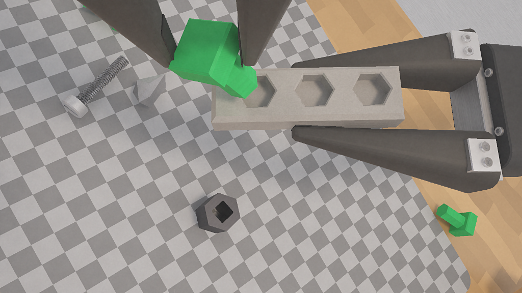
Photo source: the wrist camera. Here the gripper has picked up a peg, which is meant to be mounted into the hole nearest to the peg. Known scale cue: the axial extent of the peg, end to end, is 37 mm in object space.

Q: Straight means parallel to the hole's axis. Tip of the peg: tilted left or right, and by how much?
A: Right by 26°
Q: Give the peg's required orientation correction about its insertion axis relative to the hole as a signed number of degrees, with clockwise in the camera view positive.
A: -23°
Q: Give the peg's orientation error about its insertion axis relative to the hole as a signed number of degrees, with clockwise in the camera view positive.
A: 23°
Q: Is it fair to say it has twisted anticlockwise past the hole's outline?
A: No
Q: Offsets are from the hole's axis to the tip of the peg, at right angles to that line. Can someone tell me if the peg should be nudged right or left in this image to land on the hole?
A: It should be nudged right.
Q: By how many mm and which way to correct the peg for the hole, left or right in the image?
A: 6.0 mm right
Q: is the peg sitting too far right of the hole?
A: no
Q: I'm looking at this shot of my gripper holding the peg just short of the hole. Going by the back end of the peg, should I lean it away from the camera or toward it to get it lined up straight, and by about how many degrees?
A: Toward the camera, 6°
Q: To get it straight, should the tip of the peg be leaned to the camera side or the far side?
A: Lean it 6° to the far side.
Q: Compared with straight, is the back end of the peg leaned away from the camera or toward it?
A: Away from the camera
